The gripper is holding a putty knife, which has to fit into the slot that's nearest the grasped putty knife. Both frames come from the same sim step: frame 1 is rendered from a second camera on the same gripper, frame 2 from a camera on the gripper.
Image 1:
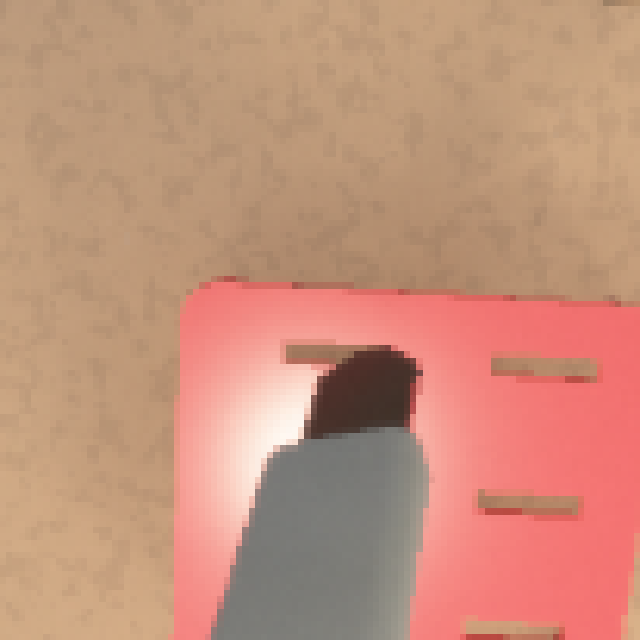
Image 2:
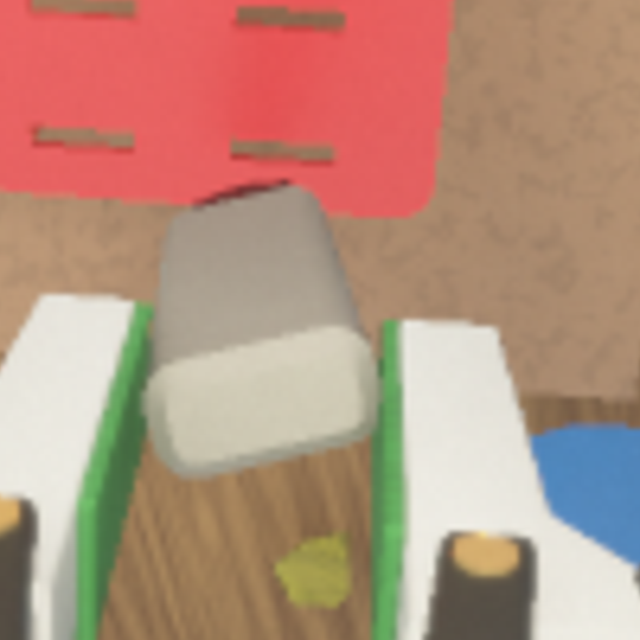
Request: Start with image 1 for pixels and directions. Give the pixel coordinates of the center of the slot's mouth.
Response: (337, 355)

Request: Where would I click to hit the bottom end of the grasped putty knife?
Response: (374, 351)

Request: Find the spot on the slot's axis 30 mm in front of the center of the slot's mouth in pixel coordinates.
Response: (331, 407)

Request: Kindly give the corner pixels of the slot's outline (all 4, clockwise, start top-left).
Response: (283, 340), (392, 347), (390, 370), (282, 363)

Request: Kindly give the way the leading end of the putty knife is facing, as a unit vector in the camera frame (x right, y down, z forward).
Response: [0.16, -0.57, 0.80]

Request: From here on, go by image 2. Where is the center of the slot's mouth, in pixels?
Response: (282, 152)

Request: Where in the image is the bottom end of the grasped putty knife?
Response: (242, 188)

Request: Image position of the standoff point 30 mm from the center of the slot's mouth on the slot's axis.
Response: (271, 228)

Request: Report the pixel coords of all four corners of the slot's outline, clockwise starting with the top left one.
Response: (229, 138), (335, 145), (334, 167), (228, 160)

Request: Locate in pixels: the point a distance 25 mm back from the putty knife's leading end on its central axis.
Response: (245, 220)

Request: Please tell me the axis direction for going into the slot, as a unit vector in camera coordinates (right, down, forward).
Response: [0.08, -0.40, 0.91]

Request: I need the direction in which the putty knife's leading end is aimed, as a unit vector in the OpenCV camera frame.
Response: [-0.01, -0.21, 0.98]

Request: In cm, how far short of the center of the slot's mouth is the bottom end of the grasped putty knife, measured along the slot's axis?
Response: Can't tell exactly at this size: about 0.20 to 2.90 cm. A closer look would help.

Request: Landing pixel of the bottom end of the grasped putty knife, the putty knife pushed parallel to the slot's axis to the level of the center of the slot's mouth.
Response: (246, 168)

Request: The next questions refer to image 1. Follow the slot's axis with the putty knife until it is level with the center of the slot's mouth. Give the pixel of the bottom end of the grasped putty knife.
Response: (374, 338)

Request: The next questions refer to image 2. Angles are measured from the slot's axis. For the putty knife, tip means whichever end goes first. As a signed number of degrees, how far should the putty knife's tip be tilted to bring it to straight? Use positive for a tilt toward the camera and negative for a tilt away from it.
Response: +12.1°

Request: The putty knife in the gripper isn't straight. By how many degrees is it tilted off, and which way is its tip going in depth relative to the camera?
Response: 12.1°, tip away from the camera

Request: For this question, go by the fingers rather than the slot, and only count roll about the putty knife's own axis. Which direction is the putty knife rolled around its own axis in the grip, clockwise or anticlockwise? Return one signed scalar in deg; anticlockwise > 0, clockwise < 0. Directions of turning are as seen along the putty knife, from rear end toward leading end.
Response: 16.5

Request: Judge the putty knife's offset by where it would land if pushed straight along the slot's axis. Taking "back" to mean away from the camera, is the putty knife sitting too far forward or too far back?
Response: too far back

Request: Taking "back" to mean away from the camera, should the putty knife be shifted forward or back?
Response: forward

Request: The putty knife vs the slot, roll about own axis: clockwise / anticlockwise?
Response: Anticlockwise

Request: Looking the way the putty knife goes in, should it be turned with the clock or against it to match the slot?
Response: With it

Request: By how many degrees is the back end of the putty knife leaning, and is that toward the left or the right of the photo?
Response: 3.3°, toward the right.

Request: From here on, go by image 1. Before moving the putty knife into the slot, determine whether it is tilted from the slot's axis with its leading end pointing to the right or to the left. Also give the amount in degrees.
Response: 5.0° right

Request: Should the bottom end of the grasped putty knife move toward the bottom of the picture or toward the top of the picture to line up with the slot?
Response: Down

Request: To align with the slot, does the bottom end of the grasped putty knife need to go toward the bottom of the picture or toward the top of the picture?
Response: Down
